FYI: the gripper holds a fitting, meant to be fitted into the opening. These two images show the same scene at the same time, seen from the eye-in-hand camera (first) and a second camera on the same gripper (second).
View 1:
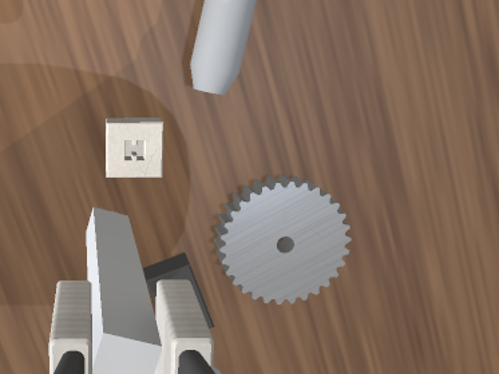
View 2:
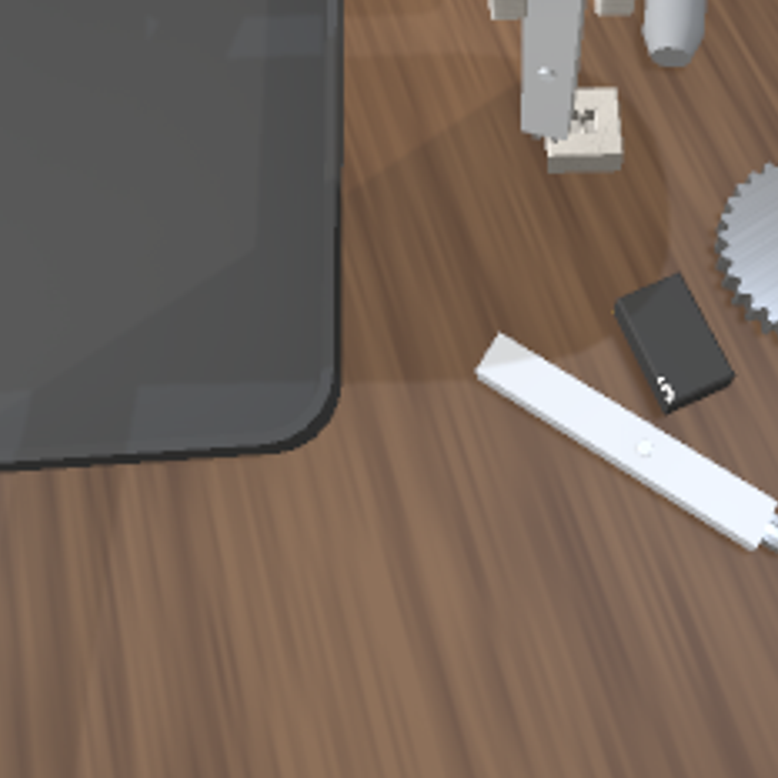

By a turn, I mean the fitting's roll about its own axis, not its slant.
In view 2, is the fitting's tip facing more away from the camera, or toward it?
away

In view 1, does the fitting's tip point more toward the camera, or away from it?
away

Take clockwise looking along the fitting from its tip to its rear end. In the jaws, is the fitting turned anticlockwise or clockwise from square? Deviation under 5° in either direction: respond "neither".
anticlockwise
